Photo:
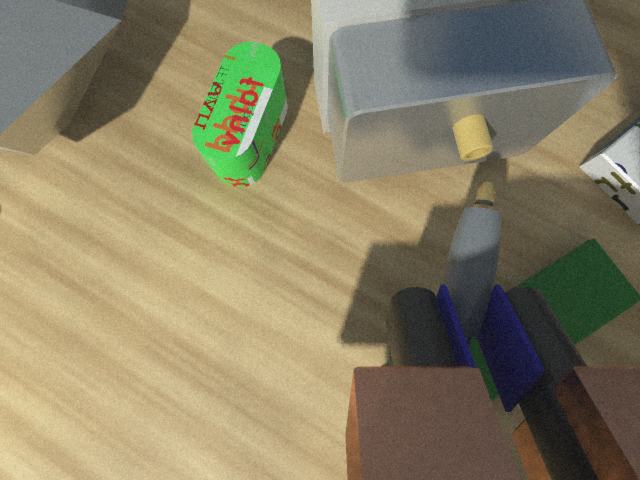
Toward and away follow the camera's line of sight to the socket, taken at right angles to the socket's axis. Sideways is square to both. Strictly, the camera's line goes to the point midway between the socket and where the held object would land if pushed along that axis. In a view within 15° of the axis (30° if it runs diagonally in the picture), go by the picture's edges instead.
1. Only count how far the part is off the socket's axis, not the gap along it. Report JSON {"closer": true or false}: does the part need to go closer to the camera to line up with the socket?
{"closer": true}

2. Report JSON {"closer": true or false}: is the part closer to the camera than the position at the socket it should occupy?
{"closer": false}

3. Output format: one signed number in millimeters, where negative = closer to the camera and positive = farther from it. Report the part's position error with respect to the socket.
3.1

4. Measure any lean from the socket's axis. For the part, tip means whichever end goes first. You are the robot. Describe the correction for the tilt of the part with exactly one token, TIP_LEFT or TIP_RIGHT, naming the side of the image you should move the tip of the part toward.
TIP_LEFT

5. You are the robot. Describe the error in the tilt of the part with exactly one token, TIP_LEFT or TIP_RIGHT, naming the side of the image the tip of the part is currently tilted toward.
TIP_RIGHT

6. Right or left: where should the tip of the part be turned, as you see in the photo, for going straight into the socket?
left
